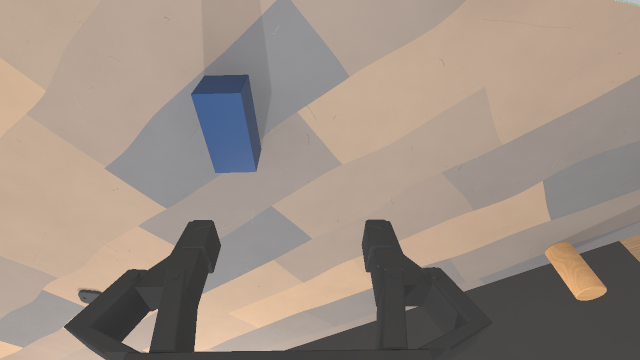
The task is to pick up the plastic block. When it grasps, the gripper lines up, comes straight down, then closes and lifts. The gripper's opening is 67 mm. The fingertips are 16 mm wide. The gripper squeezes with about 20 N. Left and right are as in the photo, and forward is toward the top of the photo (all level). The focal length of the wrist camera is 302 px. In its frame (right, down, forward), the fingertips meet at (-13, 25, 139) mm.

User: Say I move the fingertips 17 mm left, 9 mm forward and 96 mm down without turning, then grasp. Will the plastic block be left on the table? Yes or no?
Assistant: Yes

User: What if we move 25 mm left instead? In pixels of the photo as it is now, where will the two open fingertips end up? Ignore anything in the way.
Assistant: (162, 234) and (309, 233)

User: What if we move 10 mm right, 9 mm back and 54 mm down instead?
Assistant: (258, 174) and (366, 174)

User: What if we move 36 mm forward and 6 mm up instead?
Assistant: (192, 183) and (374, 183)

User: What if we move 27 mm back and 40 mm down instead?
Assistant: (243, 211) and (351, 211)
